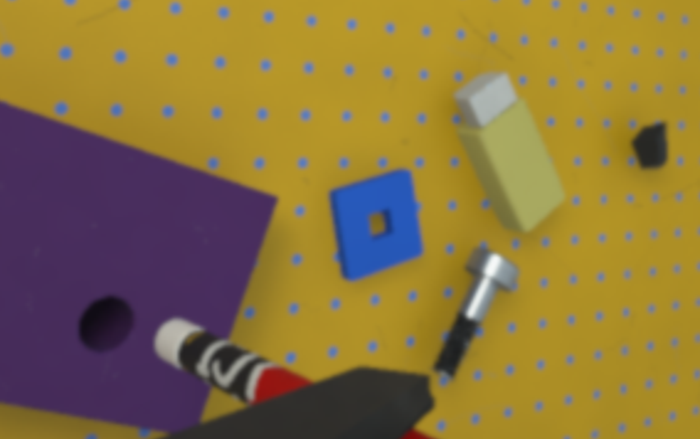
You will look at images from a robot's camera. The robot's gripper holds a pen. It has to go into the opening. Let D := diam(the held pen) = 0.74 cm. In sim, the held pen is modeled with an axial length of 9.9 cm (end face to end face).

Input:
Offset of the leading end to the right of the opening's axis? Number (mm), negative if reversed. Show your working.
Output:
Leading end at [171, 338], opening at [107, 324]
Gap along the axis ≈ 31.5 mm
Pushed straight in, it lands at [116, 303]
Its miss has a component of 9.2 px right
Scale that way ≈ 4.84 px/mm
Offset = 9.2 / 4.84 = 1.9 mm
Answer: 1.9

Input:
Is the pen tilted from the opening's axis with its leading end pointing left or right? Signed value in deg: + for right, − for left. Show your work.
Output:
Leading end at [171, 338]
30 mm back along its center line: [255, 381]
If it were straight, that would be at [240, 382]
The difference has a component of 15.3 px right
At about 5.86 px/mm, that's 15.3 / 5.86 = 2.6 mm
Its back end leans asin(2.6 / 30) = 5° that way, so its leading end points left
Answer: -5

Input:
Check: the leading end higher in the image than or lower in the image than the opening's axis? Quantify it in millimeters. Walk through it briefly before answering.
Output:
Leading end at [171, 338], opening at [107, 324]
Gap along the axis ≈ 31.5 mm
Pushed straight in, it lands at [116, 303]
Its miss has a component of 20.1 px toward the top of the picture
Scale that way ≈ 4.82 px/mm
Offset = 20.1 / 4.82 = 4.2 mm
Answer: higher, 4.2 mm
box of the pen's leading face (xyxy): [158, 323, 185, 353]
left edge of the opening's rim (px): [79, 329]
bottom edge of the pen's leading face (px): [171, 353]
